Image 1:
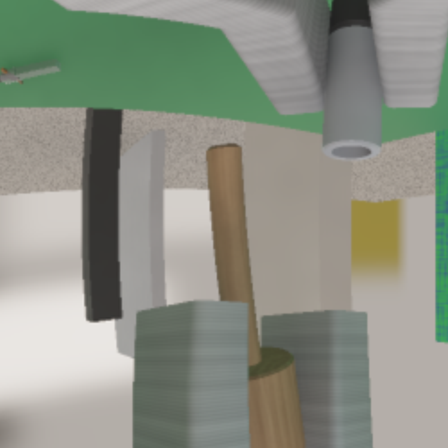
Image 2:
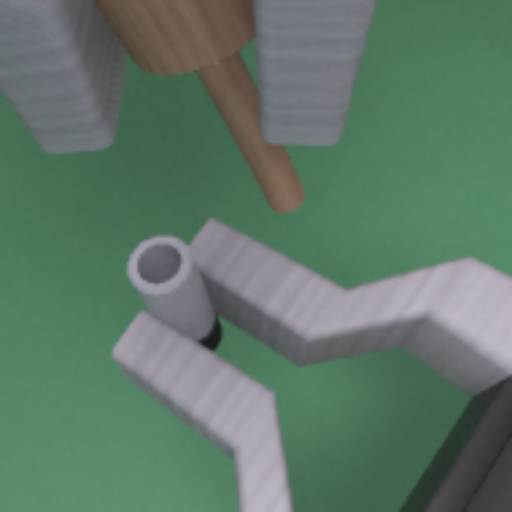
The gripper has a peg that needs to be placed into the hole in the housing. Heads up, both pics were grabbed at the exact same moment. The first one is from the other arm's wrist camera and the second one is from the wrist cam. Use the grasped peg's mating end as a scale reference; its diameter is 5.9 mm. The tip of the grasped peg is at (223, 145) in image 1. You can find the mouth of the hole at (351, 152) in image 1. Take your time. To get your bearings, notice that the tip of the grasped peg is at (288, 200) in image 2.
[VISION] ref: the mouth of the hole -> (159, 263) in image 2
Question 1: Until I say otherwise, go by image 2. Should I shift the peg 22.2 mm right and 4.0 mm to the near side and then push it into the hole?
No. That move goes the wrong way. Swing the peg's back end 10 deg right and 10 deg to the near side, pivoting on its tip. Shift the peg 22.2 mm left and 4.0 mm to the near side. Then guide it straight in.
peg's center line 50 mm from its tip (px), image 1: (256, 425)
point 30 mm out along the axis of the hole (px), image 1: (349, 319)
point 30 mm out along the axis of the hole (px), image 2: (105, 161)
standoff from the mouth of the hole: 0.7 mm
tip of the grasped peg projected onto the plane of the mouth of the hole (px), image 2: (288, 202)
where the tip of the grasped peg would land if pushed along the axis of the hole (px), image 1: (223, 141)
